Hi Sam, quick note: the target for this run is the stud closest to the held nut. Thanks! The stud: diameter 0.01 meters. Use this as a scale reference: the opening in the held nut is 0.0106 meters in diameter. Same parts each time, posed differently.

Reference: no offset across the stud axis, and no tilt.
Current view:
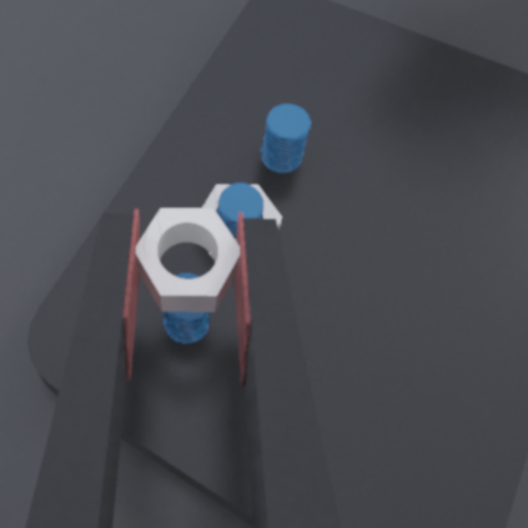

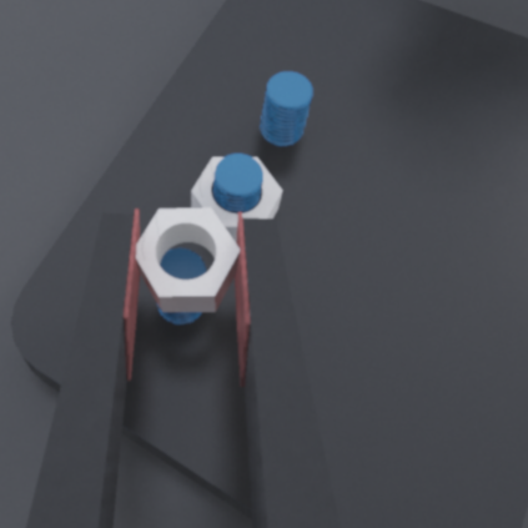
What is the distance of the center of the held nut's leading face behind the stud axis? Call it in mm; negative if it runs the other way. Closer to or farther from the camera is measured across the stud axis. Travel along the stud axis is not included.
-0.1
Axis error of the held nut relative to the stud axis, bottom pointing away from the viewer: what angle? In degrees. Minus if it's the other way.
+1
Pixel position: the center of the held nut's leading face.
(188, 269)
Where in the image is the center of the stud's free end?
(180, 271)

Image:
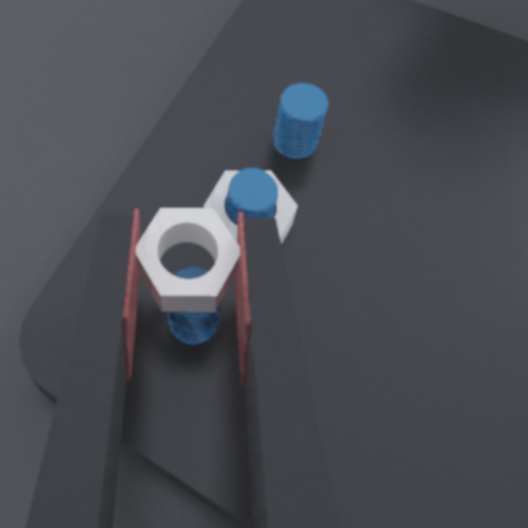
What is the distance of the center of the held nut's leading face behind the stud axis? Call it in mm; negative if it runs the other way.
+4.0
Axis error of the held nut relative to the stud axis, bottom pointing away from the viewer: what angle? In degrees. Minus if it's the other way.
0
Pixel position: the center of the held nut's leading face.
(187, 269)
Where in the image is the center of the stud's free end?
(194, 291)

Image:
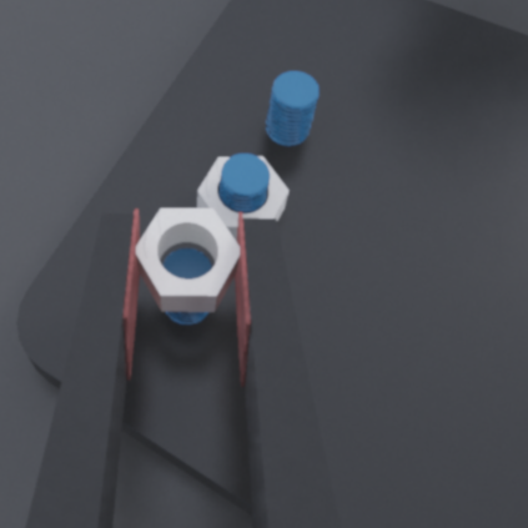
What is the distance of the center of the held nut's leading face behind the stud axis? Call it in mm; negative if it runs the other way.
0.0
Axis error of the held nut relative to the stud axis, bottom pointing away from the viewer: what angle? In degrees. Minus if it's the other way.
0
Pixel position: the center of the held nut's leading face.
(187, 269)
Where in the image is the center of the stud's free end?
(187, 271)
